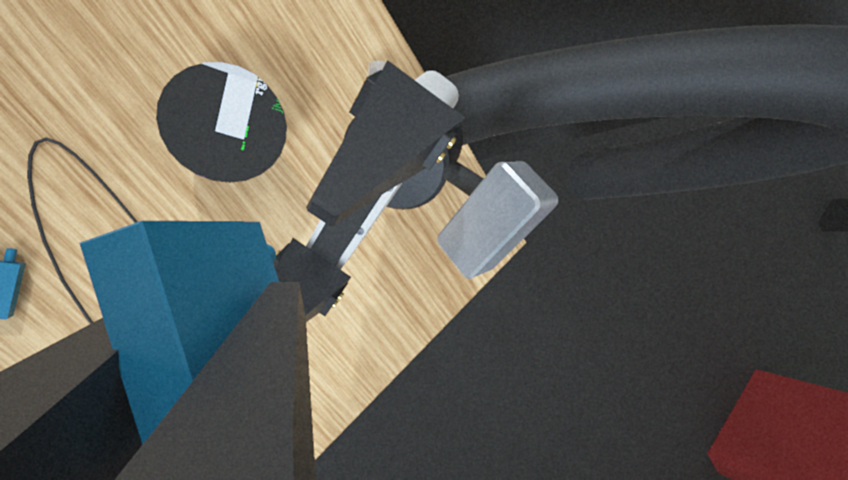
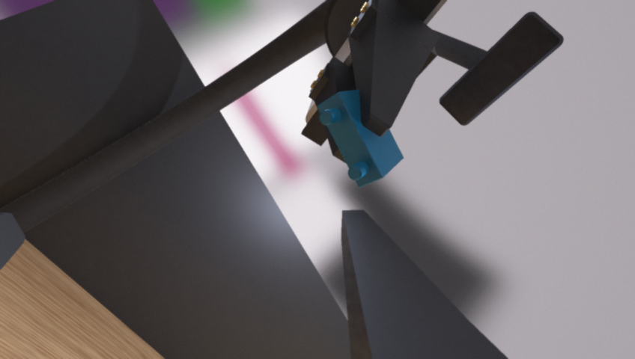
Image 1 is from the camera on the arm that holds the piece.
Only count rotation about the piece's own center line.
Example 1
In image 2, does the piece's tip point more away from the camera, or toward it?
Toward
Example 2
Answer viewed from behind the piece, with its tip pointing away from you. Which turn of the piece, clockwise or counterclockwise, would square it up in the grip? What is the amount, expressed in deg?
Clockwise, 17°
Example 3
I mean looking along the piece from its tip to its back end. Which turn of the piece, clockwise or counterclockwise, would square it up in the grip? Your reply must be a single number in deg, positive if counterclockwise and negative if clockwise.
17
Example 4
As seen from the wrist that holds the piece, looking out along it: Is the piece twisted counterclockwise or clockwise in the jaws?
Counterclockwise
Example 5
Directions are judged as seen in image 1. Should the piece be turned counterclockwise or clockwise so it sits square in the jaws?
Clockwise
